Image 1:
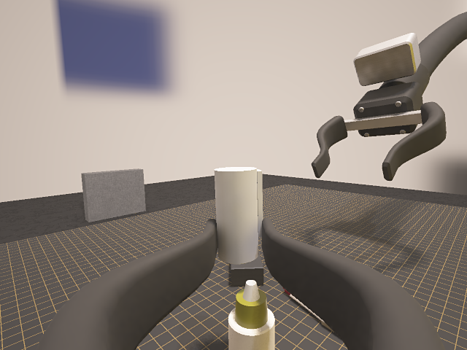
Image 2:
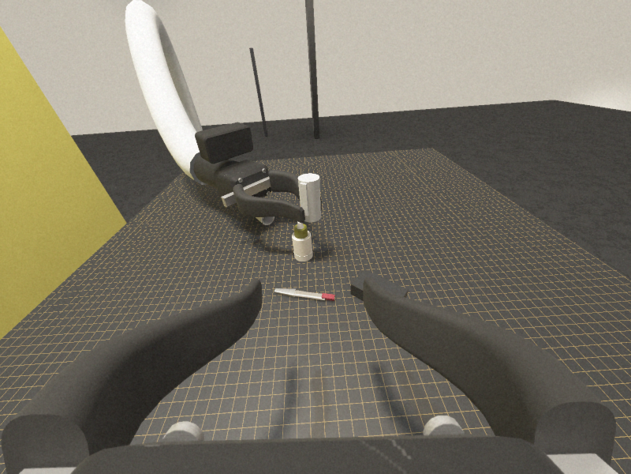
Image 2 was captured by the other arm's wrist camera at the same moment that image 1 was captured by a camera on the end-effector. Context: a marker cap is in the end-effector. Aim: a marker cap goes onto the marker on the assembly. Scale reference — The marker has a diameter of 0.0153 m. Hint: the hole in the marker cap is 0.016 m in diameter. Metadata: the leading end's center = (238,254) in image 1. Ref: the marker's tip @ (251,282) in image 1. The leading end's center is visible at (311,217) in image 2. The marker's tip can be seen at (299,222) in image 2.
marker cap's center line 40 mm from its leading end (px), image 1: (235,174)
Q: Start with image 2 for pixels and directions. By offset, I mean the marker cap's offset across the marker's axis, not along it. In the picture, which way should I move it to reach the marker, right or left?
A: left
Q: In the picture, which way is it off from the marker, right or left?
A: right
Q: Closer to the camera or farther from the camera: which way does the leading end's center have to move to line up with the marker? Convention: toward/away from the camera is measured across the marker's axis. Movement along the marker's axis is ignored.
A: farther
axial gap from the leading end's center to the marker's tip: 7.5 mm
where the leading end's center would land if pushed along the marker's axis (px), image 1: (238,269)
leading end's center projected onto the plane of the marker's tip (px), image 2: (311,223)
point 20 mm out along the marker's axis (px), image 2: (297,205)
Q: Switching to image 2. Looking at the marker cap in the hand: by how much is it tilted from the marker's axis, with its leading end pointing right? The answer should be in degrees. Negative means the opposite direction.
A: -1
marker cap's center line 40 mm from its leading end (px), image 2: (308,180)
